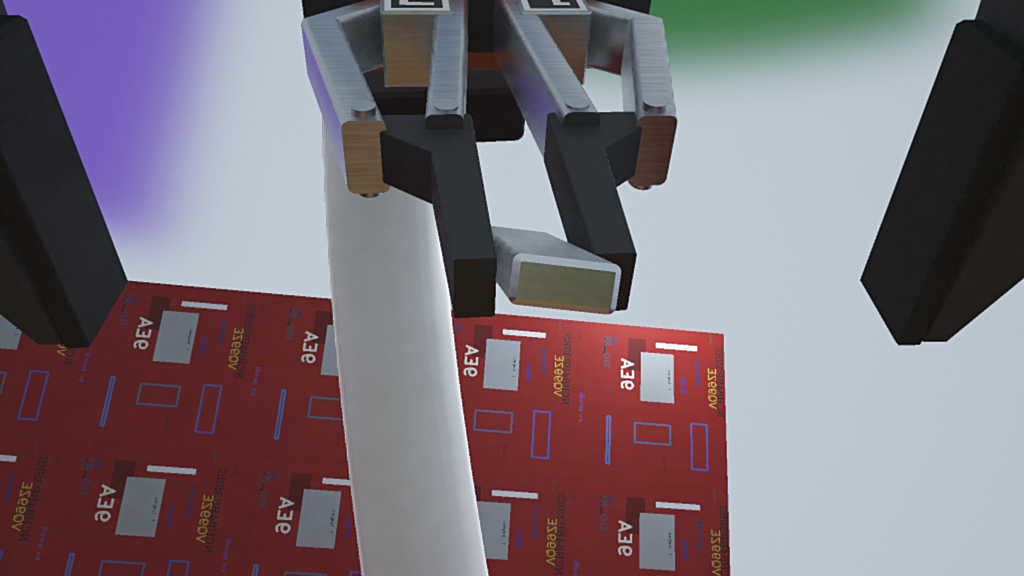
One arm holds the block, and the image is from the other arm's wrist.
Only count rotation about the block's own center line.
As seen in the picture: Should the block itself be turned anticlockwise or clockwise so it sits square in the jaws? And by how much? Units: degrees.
anticlockwise, 9°
